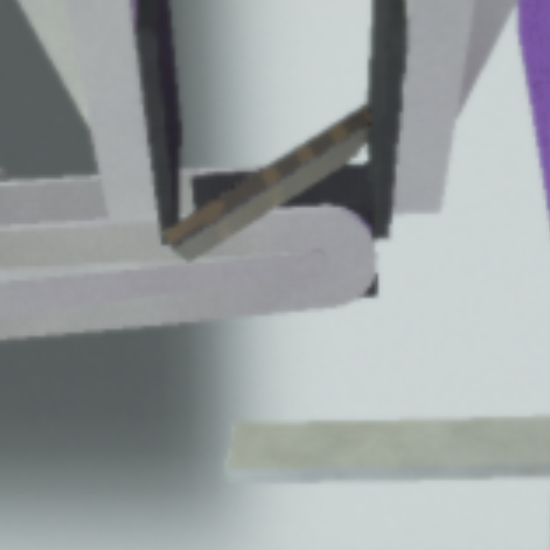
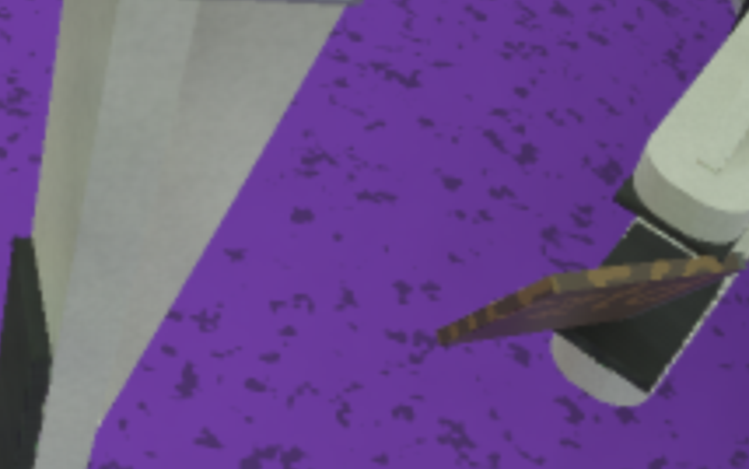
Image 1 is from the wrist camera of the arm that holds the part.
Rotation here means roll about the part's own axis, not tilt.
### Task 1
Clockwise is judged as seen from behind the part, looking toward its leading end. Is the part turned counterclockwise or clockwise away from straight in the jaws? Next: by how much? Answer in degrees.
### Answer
Counterclockwise, 31°
